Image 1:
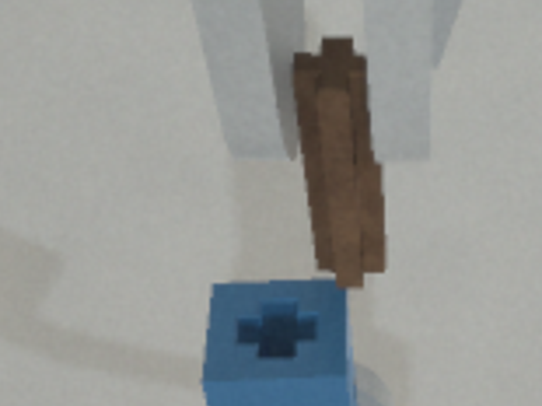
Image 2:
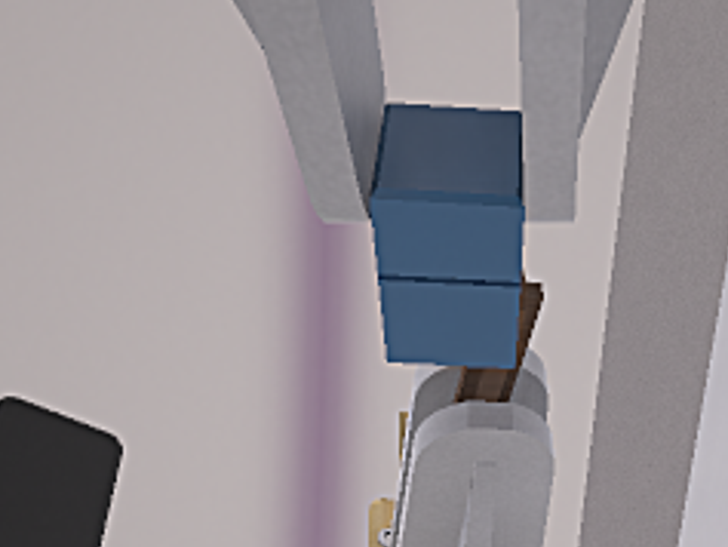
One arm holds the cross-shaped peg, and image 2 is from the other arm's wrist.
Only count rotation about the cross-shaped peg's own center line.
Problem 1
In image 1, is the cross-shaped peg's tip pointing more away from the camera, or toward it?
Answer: Away
